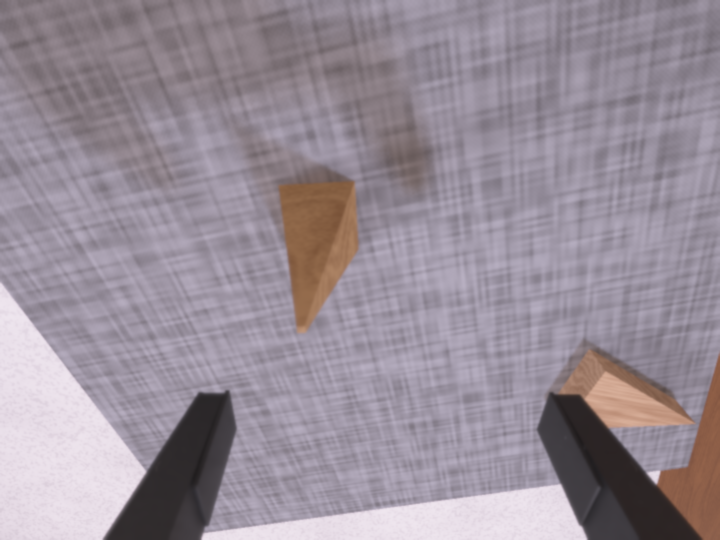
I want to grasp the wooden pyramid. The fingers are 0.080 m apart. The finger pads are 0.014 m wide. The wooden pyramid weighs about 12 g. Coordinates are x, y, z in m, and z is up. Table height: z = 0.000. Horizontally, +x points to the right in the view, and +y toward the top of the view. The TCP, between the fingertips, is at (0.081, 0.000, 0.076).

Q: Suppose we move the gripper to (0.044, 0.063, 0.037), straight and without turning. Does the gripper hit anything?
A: No.

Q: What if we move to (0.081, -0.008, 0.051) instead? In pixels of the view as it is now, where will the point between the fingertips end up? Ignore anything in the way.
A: (382, 364)

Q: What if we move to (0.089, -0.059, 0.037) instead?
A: (397, 435)

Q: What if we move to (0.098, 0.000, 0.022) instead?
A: (424, 294)

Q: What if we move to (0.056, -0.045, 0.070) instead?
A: (305, 493)
